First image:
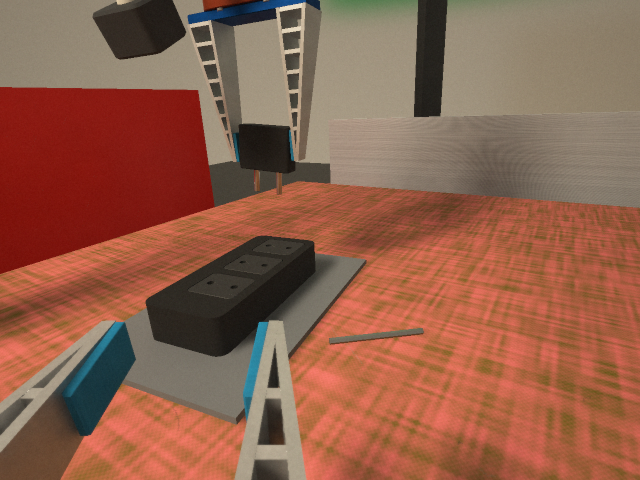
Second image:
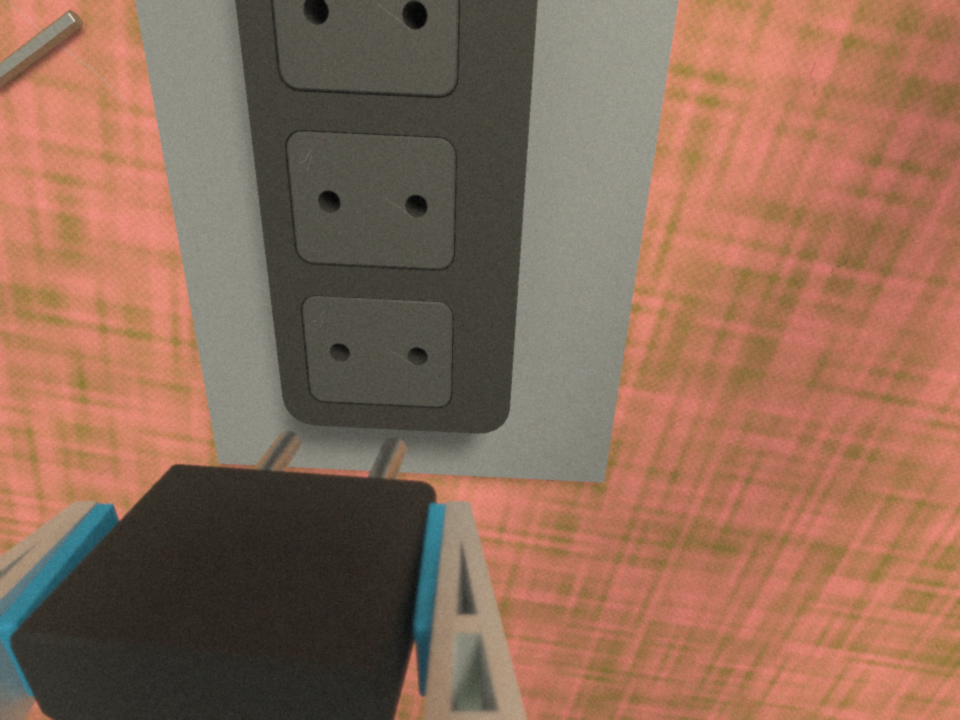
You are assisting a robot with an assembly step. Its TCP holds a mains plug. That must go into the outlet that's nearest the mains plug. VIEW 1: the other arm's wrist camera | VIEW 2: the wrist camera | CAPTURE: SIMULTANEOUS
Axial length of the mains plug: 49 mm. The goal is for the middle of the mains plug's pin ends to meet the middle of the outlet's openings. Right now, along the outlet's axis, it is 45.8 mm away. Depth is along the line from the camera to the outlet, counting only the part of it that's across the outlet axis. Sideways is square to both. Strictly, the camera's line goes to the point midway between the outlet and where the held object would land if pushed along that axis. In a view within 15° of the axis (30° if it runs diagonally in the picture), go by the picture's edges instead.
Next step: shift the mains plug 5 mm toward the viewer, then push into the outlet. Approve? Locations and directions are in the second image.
No. That move goes the wrong way. Swing the mains plug's rear end 5 deg to the right, pivoting on its tip. Roll it 2 deg clockwise, as seen from its rear end. Move the mains plug 5 mm away from the viewer. Then push it straight in.
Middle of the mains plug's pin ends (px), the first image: (268,192)
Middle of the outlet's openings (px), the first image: (278,246)
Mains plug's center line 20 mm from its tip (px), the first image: (267,166)
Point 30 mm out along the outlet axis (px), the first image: (275,211)
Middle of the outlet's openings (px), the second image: (378,354)
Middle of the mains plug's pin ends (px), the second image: (342,443)
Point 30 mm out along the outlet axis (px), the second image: (352,419)
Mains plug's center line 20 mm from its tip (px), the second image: (299,518)
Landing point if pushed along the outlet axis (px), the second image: (386,336)
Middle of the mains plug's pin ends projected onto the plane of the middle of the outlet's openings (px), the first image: (273,248)
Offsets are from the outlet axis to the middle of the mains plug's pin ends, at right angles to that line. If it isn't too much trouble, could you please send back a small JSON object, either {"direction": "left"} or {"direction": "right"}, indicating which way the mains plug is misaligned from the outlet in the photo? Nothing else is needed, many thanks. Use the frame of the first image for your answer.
{"direction": "left"}
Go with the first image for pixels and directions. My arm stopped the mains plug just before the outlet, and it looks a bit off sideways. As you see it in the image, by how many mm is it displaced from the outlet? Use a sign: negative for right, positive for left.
+4 mm
